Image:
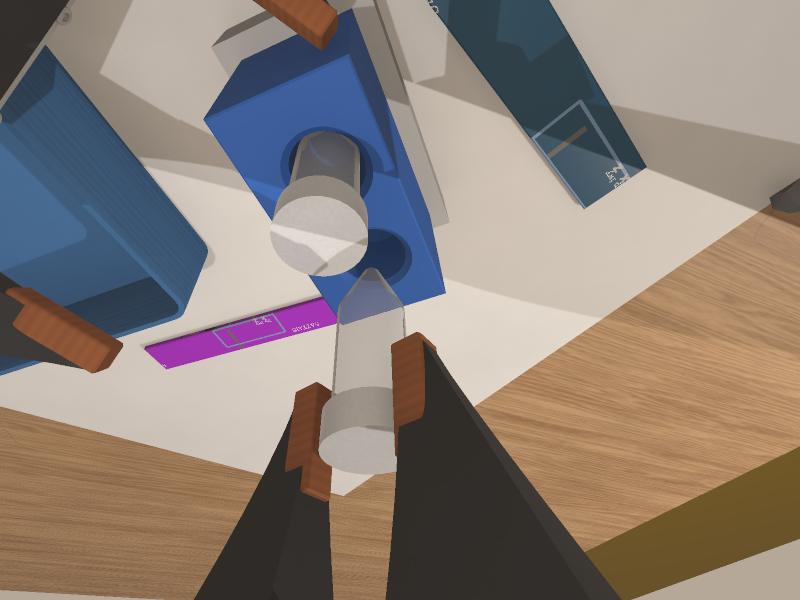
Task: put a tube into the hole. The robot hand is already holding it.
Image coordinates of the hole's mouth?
(373, 260)
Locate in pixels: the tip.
(371, 273)
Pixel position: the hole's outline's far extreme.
(373, 284)
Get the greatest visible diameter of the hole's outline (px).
66 px
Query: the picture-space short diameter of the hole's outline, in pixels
52 px
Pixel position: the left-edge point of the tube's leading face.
(363, 273)
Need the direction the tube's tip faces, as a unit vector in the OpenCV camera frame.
[-0.03, -0.71, 0.70]
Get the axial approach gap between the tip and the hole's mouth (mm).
12.3 mm
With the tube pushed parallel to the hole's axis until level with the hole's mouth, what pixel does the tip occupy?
(370, 248)
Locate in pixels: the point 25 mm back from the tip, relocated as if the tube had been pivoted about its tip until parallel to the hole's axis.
(373, 335)
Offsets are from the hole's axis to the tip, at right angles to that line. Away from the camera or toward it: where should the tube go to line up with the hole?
Away from it
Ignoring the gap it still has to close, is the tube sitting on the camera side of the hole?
Yes
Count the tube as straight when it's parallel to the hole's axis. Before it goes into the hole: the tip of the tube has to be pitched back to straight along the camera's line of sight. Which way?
Away from the lens
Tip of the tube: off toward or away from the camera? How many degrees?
Toward, 2°
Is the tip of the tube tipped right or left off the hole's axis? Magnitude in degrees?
Right, 1°
